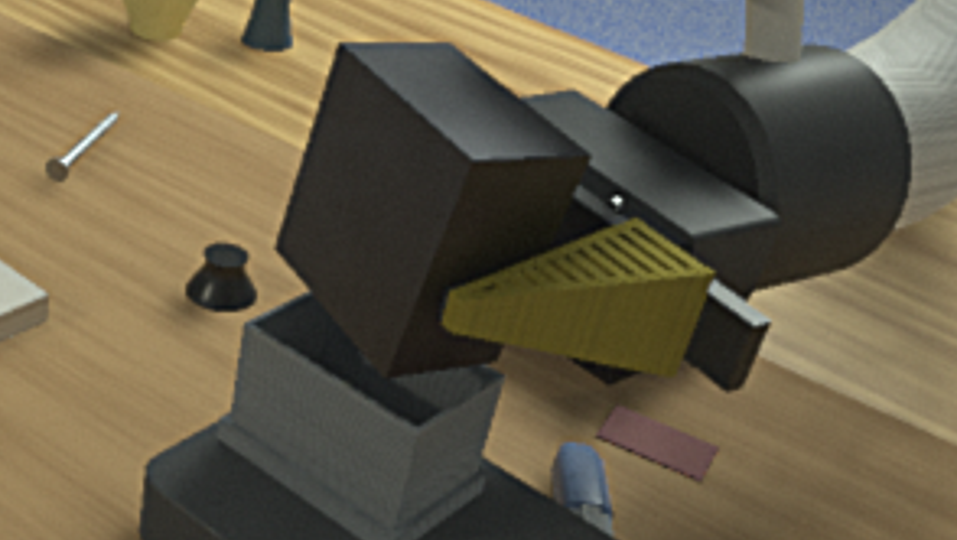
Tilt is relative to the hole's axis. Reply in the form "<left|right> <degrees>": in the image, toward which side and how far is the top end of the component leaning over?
right 7
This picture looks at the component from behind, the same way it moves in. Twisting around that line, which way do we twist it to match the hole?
Counterclockwise.
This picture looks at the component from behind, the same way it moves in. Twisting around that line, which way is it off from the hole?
Clockwise.
